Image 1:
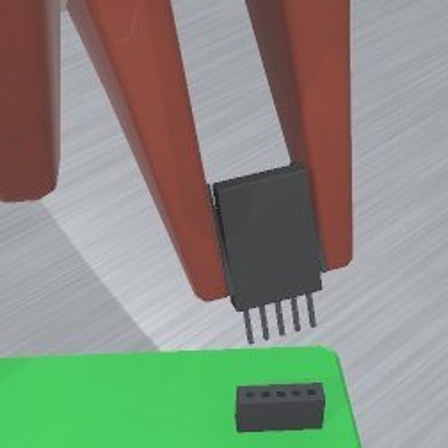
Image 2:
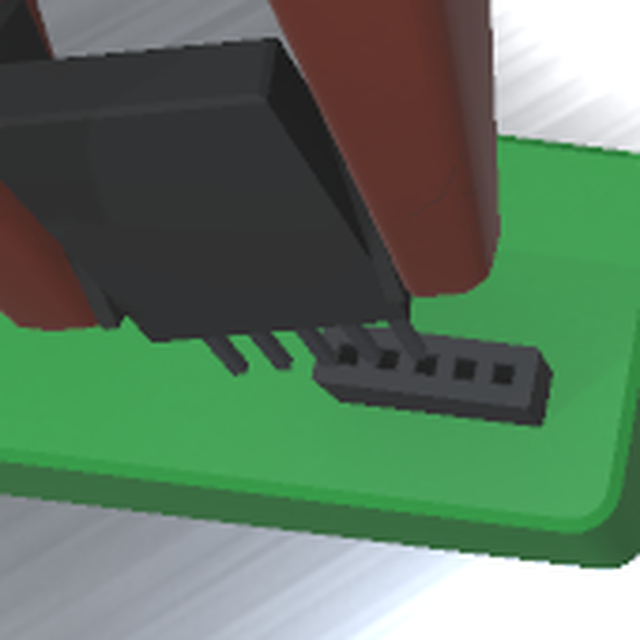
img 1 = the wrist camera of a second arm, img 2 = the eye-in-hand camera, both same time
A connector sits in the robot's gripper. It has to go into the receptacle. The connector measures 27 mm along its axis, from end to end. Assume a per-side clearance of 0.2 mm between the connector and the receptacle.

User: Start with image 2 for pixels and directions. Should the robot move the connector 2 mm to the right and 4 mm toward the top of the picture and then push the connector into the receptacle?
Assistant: No. Tilt the connector's rear end 8° to the right and 14° toward the bottom of the picture, pivoting on its bottom. Turn it 10° clockwise, as seen from its rear end. Then make that move, and slide it straight in.
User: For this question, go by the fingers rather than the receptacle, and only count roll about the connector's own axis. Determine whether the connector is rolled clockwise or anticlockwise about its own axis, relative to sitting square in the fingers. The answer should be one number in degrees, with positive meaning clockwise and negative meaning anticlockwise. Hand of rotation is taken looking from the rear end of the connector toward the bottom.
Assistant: 0
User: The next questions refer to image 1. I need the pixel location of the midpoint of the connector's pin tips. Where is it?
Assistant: (282, 334)
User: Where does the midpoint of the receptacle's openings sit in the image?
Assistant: (281, 393)
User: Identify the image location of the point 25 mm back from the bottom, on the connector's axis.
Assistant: (260, 187)
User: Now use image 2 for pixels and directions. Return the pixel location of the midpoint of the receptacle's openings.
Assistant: (426, 363)
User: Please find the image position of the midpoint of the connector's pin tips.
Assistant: (330, 361)
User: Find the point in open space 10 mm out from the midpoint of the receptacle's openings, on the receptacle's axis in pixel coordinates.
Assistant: (392, 326)
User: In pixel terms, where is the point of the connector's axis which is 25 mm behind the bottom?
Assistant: (133, 103)
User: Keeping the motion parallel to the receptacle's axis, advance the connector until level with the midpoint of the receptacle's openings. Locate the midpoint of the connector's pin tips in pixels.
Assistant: (392, 416)
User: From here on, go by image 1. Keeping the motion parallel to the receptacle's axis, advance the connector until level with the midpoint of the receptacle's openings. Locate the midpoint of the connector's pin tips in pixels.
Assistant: (275, 409)
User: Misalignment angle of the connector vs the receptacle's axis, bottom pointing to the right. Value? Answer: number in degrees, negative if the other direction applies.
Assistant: 12
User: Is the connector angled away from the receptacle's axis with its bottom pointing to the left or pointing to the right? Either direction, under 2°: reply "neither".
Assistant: Right
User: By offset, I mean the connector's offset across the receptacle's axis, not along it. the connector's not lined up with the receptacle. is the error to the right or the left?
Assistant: to the left
